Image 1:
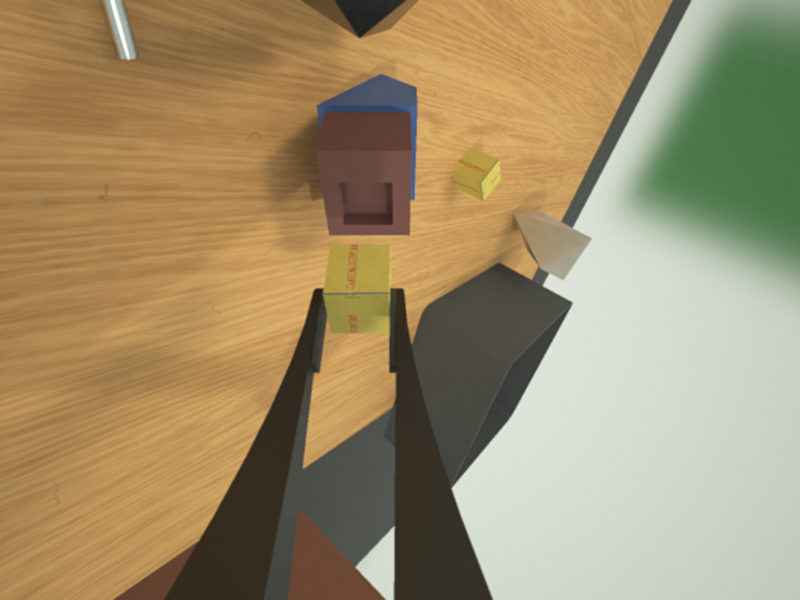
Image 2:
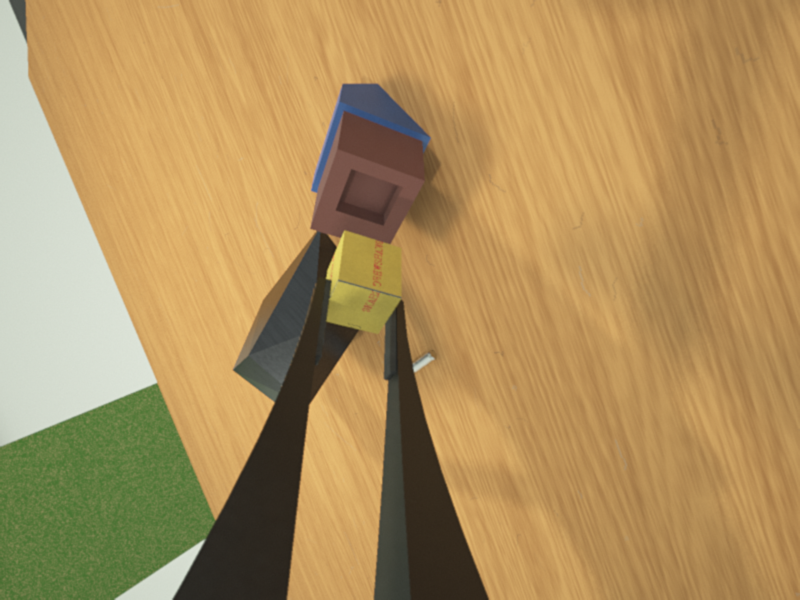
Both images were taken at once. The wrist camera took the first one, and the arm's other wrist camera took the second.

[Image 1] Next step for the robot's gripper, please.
It's lined up and straight, so slide it straight in.
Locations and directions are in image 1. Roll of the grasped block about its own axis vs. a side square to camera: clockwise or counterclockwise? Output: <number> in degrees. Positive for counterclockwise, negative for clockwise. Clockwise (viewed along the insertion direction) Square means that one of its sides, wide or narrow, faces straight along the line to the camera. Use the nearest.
7
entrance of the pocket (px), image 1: (366, 204)
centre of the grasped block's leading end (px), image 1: (362, 264)
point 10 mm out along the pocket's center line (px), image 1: (365, 222)
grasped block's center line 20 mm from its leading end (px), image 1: (358, 314)
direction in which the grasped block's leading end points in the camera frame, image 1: [0.00, -0.76, 0.65]
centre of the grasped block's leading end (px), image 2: (363, 259)
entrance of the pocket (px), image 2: (368, 199)
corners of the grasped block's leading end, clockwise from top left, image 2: (344, 230), (401, 247), (380, 284), (327, 269)
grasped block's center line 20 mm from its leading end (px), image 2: (359, 309)
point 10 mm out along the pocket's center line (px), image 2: (367, 217)
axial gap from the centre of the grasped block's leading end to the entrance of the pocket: 30 mm
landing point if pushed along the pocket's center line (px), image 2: (368, 199)
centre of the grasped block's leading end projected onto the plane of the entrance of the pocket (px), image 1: (366, 204)
